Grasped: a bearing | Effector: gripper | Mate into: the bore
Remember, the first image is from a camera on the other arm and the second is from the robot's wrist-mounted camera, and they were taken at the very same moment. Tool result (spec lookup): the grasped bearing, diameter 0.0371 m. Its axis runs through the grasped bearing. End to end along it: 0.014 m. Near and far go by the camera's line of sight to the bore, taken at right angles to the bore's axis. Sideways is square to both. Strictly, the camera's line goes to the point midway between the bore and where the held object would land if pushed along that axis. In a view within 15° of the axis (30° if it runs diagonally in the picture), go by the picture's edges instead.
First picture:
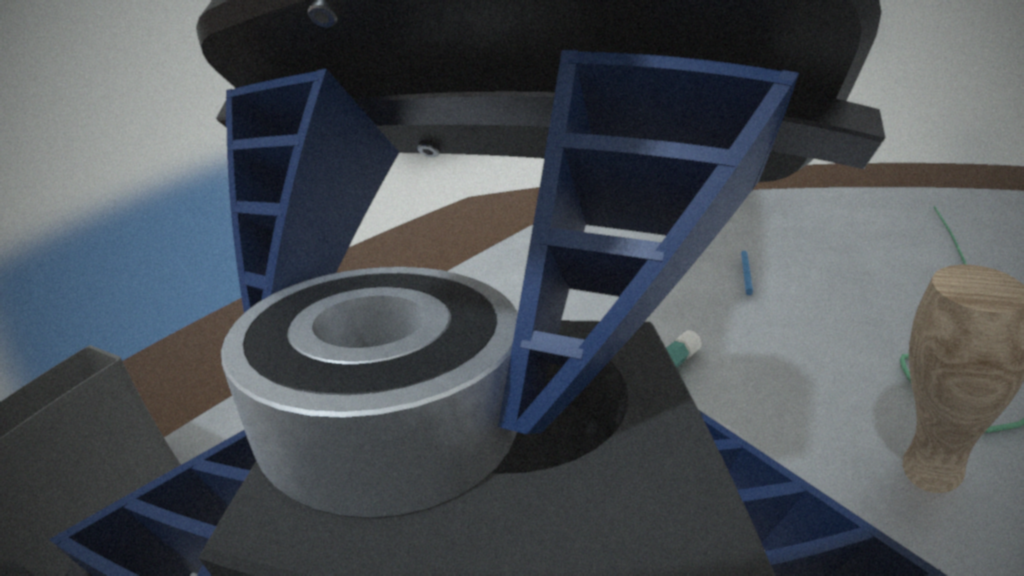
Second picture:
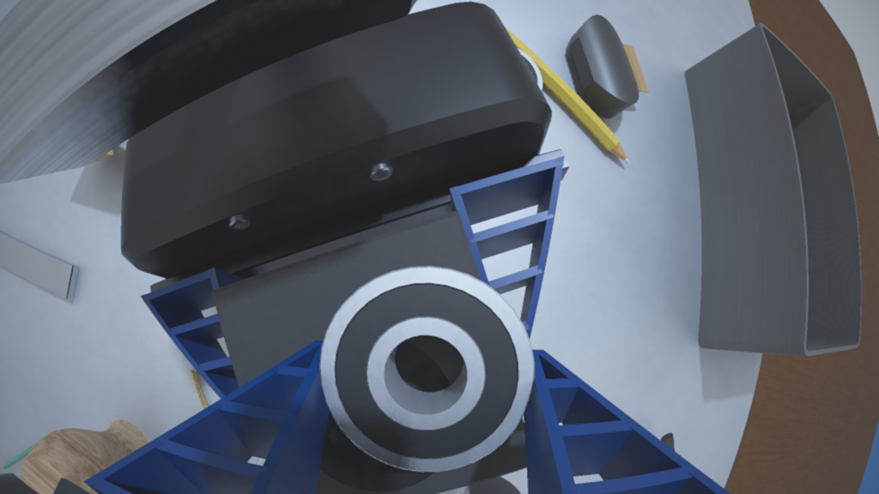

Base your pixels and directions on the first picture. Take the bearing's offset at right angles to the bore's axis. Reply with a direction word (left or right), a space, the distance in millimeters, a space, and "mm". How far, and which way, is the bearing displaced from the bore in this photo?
left 17.5 mm
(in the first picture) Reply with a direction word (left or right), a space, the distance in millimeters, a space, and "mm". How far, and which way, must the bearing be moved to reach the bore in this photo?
right 17.5 mm
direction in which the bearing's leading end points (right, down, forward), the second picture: [0.02, 0.09, 1.00]
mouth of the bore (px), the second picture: x=369, y=417
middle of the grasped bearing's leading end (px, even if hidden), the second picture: x=429, y=359
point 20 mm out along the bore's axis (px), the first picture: x=503, y=255
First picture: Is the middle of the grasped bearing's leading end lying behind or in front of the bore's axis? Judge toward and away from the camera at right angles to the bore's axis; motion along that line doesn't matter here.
in front
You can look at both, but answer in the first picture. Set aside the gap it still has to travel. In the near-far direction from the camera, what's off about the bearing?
It's too near the camera.
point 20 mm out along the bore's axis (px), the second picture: x=347, y=456
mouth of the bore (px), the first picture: x=502, y=383
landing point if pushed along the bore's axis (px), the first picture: x=382, y=413
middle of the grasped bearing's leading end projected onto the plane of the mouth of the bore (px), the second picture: x=429, y=359
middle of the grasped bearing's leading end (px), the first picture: x=382, y=411
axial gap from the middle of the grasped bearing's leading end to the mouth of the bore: 0.4 mm
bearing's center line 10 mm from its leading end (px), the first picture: x=372, y=348
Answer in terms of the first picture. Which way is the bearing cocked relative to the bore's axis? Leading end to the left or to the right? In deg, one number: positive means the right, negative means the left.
0
